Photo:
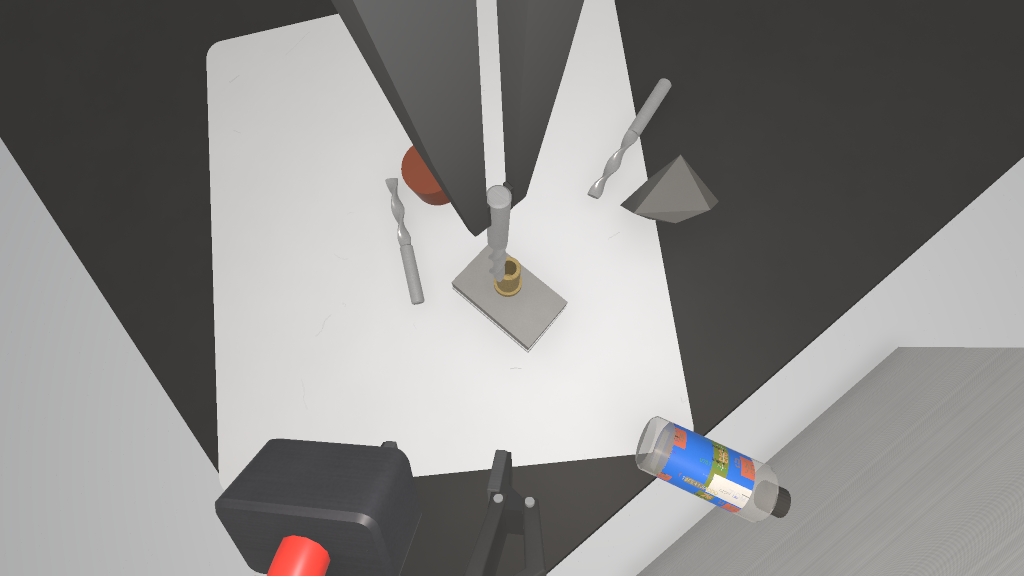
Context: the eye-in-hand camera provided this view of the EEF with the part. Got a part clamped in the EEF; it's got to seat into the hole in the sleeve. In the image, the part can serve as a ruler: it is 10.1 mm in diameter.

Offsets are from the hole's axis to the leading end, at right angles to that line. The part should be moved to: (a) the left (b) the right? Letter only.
b

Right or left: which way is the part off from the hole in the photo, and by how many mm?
Left, 7.4 mm

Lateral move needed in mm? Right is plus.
7.4 mm

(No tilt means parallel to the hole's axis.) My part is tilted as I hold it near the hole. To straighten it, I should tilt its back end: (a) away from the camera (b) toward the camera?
a

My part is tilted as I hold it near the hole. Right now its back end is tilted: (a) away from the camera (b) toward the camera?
b

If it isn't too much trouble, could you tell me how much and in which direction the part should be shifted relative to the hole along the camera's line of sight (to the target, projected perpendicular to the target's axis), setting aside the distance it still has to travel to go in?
5.7 mm away from the camera

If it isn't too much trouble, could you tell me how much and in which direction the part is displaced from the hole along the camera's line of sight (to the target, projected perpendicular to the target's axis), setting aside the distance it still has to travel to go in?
5.7 mm toward the camera

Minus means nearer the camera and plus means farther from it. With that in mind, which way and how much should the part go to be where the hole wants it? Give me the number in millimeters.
+5.7 mm
